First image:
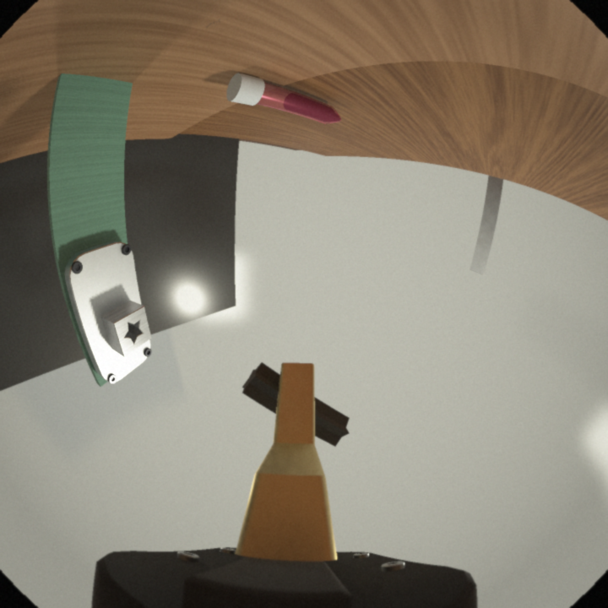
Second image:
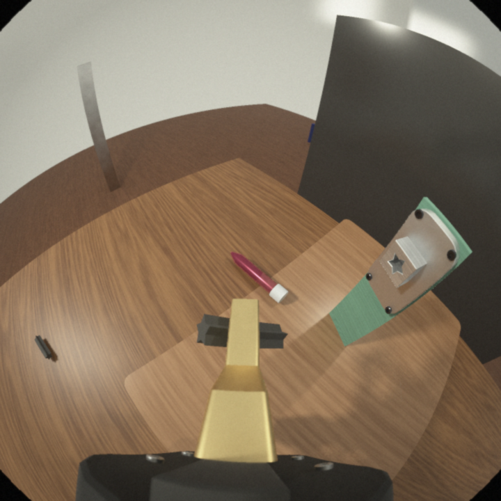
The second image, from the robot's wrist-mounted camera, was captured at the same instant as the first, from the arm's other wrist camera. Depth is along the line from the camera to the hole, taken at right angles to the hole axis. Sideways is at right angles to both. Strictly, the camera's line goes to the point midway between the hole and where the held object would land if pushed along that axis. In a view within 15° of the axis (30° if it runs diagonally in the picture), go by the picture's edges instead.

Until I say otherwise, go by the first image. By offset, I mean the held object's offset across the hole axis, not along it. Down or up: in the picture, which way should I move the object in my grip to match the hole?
down

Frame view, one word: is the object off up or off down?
up

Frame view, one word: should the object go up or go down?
down

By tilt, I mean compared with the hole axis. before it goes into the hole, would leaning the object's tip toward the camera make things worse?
yes

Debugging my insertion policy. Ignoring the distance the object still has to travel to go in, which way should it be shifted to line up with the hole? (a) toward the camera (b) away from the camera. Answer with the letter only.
b

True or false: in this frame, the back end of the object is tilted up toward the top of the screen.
False

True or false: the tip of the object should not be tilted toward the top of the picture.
True

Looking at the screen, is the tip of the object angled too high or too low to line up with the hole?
Too high
